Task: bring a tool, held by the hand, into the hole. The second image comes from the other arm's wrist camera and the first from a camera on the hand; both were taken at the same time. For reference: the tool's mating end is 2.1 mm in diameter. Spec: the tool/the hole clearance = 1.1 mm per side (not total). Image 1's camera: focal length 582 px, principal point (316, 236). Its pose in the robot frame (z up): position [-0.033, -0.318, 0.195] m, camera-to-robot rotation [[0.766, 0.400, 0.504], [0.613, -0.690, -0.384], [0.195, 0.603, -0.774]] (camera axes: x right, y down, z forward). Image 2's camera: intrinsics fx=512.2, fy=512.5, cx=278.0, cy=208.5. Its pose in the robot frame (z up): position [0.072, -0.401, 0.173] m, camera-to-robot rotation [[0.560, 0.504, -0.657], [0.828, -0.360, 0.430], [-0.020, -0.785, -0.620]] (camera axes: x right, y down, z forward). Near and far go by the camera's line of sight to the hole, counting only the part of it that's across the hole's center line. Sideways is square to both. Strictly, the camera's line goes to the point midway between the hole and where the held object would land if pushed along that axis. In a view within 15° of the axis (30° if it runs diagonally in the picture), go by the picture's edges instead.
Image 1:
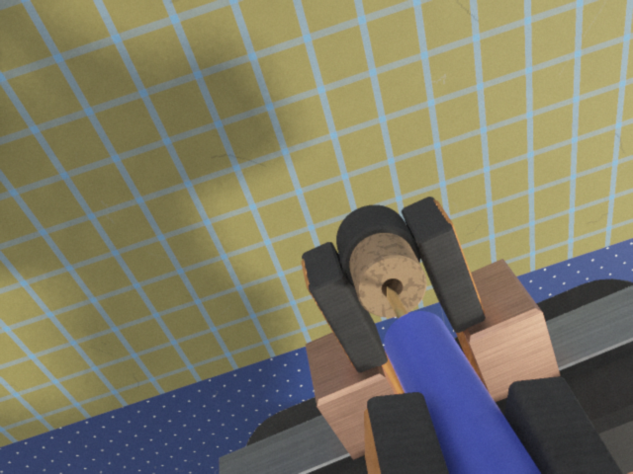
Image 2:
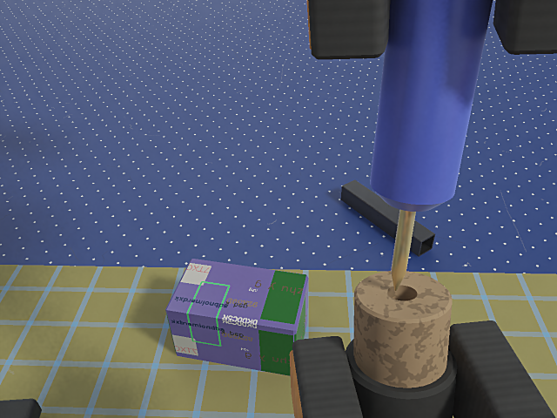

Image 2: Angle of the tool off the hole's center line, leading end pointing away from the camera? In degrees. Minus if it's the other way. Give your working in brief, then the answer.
Leading end at (395, 290)
30 mm back along its center line: (427, 83)
If it were straight, that would be at (403, 80)
The difference has a component of 2.5 px towards the camera
At about 1.34 px/mm, that's 2.5 / 1.34 = 1.9 mm
Its back end leans asin(1.9 / 30) = 4° that way, so its leading end points away from the camera
Final answer: 4
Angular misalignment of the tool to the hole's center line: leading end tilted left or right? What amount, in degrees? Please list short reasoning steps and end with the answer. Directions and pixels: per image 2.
Leading end at (395, 290)
30 mm back along its center line: (427, 83)
If it were straight, that would be at (403, 80)
The difference has a component of 24.1 px right
At about 8.53 px/mm, that's 24.1 / 8.53 = 2.8 mm
Its back end leans asin(2.8 / 30) = 5° that way, so its leading end points left
Final answer: 5° left
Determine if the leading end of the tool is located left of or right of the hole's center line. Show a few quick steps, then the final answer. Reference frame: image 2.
Leading end at (395, 290), hole at (402, 292)
Gap along the axis ≈ 0.2 mm
Pushed straight in, it lands at (395, 291)
Its miss has a component of 6.8 px left
Scale that way ≈ 7.08 px/mm
Offset = 6.8 / 7.08 = 1.0 mm
Final answer: Left
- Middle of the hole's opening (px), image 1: (392, 288)
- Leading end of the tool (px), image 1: (387, 287)
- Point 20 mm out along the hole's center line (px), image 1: (415, 346)
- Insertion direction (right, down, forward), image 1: [-0.07, -0.40, 0.92]
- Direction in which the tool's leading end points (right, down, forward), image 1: [-0.17, -0.44, 0.88]
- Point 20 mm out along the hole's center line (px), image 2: (407, 160)
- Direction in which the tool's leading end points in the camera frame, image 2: [-0.02, 0.89, 0.46]
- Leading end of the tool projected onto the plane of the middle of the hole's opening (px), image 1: (387, 287)
